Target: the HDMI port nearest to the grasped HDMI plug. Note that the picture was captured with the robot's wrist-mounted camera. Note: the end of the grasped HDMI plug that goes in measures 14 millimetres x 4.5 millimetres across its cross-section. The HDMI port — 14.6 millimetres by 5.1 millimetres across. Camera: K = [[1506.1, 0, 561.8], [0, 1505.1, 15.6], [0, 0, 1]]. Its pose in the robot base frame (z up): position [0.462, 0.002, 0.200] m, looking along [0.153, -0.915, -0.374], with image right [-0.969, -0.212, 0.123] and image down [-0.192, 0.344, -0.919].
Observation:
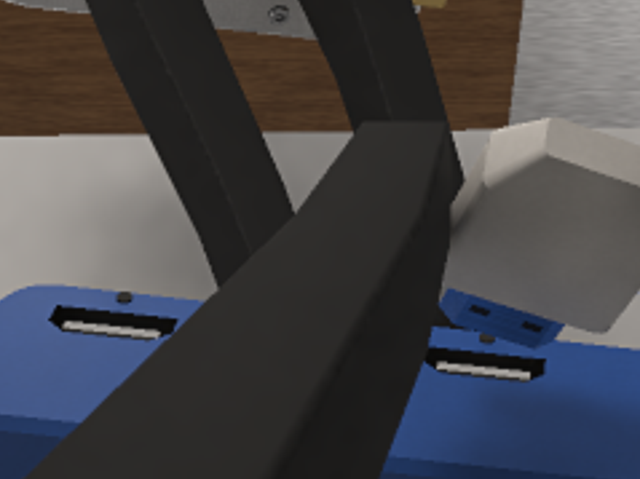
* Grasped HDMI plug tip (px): (496, 321)
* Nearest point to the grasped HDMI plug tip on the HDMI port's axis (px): (493, 294)
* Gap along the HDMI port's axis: 9.9 mm

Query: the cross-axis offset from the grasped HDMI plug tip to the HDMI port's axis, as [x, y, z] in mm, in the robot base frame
[1.7, -5.1, 0.0]
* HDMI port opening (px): (484, 365)
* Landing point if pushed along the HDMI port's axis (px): (487, 392)

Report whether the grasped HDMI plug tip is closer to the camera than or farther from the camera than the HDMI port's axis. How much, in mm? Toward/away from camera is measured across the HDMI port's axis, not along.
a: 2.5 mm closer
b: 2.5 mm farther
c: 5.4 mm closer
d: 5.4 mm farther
c

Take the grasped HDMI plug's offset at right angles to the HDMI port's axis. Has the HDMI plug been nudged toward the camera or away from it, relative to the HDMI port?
Toward it
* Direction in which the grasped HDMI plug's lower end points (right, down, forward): [-0.36, 0.64, 0.68]

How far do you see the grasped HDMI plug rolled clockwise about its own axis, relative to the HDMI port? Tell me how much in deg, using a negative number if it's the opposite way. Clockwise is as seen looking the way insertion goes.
0

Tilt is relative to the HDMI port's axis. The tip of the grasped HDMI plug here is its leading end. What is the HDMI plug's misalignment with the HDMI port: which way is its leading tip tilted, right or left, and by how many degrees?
Left, 15 degrees

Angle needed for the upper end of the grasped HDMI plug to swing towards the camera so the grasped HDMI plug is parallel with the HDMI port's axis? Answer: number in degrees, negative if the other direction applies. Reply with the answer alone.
-23

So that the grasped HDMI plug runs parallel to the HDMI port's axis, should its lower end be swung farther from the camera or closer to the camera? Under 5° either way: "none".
Closer

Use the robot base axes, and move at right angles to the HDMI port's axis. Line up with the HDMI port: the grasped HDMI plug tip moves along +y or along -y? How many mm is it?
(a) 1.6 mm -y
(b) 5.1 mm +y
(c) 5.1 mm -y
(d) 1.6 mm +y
c

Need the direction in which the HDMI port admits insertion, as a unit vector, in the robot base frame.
[0.00, 0.00, -1.00]

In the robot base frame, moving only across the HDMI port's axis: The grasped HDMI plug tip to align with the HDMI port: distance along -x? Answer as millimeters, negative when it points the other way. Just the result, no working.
-1.7
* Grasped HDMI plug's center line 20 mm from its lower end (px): (559, 225)
